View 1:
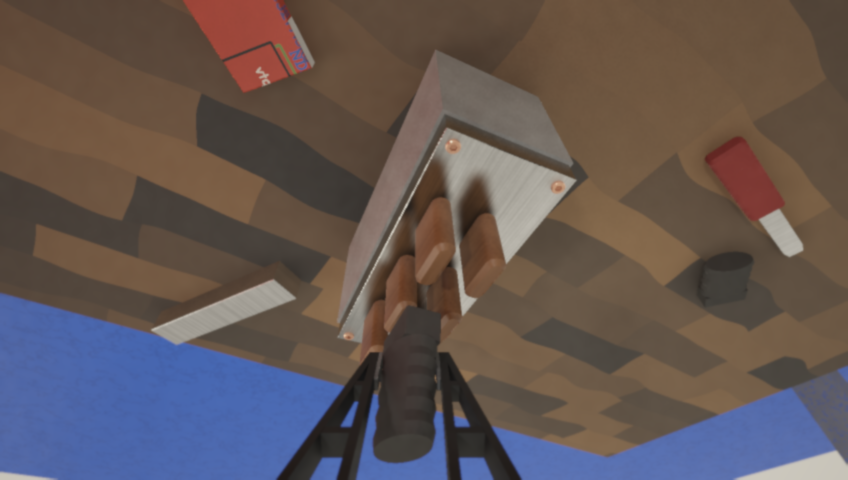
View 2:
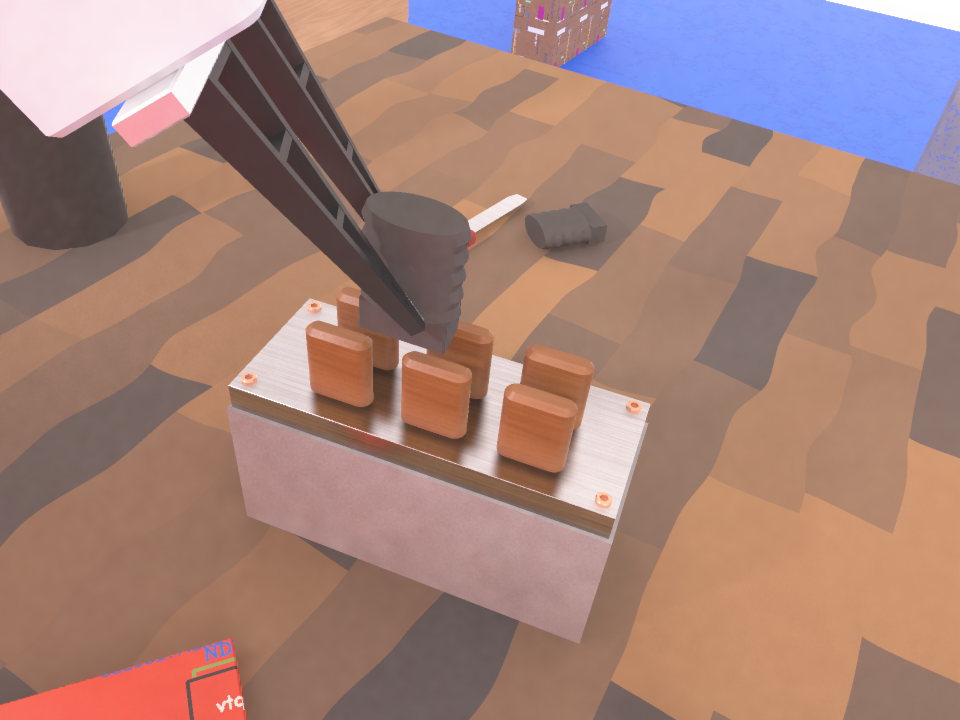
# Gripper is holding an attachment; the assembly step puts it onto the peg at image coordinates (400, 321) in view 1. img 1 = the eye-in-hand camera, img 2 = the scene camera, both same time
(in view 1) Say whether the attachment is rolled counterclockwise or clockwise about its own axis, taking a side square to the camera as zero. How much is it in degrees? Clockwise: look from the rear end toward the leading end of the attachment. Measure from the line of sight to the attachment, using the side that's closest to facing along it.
clockwise, 18 degrees

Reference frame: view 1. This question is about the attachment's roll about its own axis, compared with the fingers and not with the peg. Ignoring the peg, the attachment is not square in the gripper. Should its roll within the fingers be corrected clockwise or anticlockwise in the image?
Anticlockwise

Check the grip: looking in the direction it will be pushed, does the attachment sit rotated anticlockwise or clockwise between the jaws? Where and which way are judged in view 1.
It sits rotated clockwise between the jaws.

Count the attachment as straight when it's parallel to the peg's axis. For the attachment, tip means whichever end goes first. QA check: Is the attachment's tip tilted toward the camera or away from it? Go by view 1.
The tip is tilted 2° toward the camera.

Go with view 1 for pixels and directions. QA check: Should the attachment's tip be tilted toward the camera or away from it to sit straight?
The tip should be tilted 2° away from the camera.

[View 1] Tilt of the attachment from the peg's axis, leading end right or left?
right

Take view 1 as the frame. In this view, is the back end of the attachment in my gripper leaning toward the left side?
Yes

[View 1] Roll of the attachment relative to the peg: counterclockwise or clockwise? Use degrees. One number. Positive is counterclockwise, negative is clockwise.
2

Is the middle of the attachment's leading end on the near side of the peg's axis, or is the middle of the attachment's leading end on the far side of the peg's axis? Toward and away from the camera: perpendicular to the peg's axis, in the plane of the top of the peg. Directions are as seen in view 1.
near side

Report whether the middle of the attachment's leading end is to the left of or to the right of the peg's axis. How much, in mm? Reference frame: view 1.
right, 4.8 mm

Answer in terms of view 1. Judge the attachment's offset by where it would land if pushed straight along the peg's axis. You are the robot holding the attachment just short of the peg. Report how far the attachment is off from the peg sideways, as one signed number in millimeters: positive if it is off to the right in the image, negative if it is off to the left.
+4.8 mm
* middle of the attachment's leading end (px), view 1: [411, 328]
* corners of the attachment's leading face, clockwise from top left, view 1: [407, 304], [441, 313], [414, 349], [383, 342]
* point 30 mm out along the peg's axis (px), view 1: [398, 385]
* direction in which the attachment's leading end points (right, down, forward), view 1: [0.04, -0.71, 0.70]
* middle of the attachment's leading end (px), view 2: [408, 327]
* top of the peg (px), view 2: [437, 362]
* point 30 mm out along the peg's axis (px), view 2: [441, 290]
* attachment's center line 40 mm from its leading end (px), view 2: [416, 228]
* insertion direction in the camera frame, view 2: [-0.08, 0.74, 0.66]
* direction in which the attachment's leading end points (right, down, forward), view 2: [-0.12, 0.70, 0.71]
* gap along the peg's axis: 10.6 mm
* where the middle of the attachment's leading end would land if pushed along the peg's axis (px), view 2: [407, 351]
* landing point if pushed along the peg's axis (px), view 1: [411, 307]

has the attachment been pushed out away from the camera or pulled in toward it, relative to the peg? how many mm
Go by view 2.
pushed out away from the camera, 4.9 mm

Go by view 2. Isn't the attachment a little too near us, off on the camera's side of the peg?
No
